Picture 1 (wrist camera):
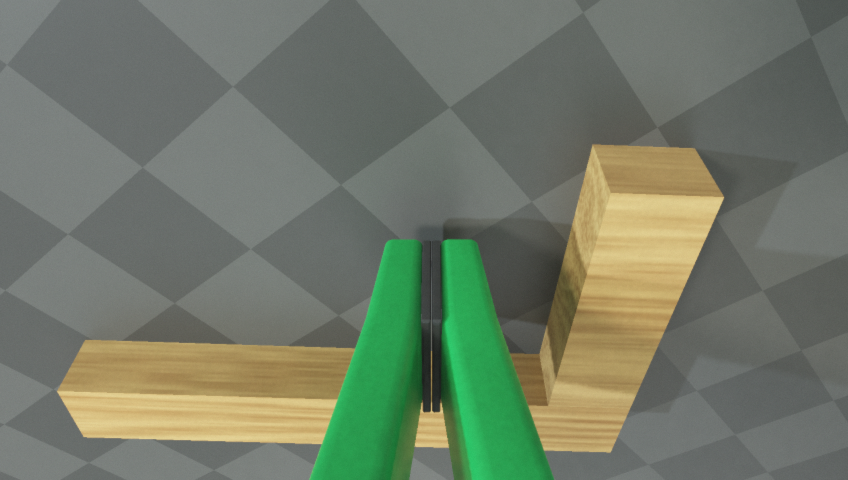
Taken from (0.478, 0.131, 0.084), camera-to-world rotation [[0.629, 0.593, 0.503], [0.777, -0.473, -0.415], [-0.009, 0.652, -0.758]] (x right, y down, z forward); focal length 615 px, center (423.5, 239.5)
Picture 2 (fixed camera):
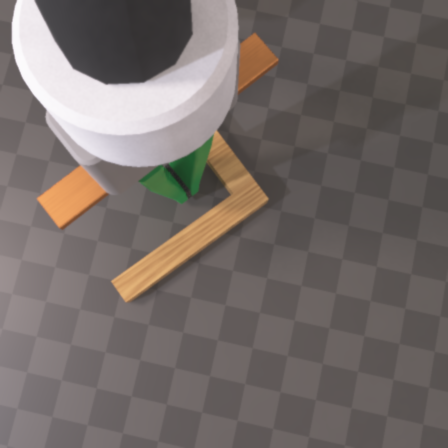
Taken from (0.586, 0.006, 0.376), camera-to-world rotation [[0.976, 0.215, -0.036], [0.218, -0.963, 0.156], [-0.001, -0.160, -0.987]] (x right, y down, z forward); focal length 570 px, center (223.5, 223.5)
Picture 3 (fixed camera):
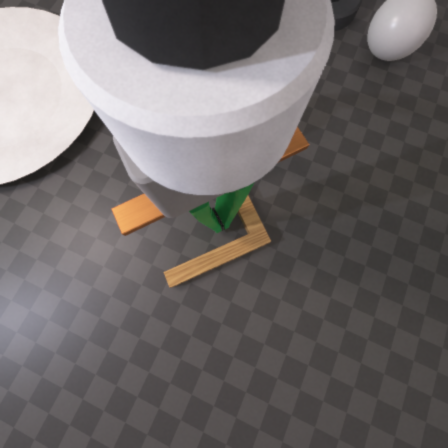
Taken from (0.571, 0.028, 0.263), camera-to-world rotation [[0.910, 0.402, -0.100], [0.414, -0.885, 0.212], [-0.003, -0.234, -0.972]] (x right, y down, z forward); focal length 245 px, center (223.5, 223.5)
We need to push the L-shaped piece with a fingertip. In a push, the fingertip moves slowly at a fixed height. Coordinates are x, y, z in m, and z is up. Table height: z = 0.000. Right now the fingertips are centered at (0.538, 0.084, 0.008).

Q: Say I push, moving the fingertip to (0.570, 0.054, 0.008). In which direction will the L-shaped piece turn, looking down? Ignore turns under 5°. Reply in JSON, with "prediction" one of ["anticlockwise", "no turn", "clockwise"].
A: {"prediction": "no turn"}
